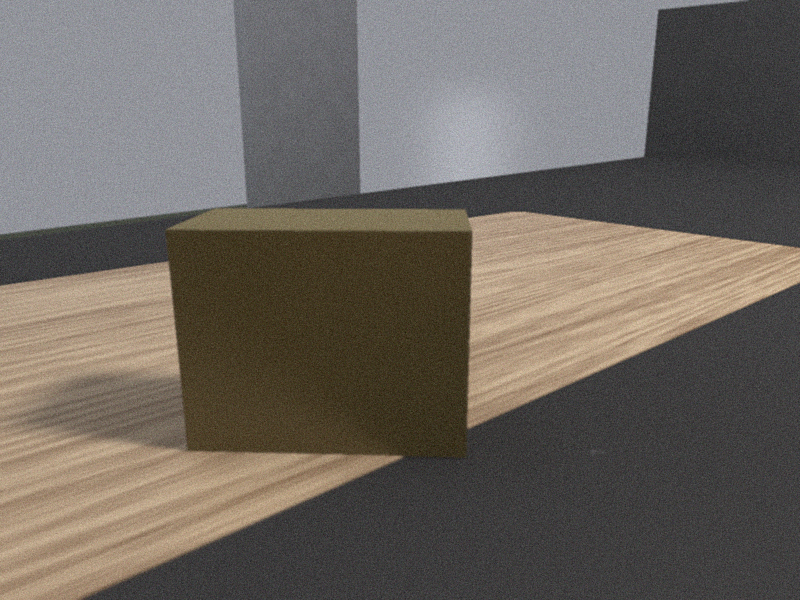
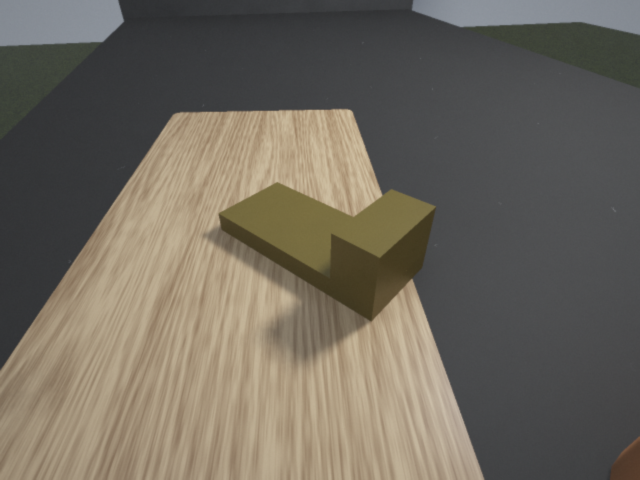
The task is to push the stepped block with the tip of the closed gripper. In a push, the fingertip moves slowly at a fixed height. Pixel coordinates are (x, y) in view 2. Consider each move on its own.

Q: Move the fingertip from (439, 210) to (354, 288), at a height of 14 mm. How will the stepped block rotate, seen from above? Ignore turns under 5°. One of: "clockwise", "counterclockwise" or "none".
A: clockwise

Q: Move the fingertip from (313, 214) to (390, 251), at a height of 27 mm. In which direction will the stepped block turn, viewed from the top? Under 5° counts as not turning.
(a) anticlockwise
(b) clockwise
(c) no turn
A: c

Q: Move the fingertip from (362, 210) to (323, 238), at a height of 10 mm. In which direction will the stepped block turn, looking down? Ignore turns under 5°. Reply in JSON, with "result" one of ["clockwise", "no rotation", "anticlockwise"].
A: {"result": "anticlockwise"}
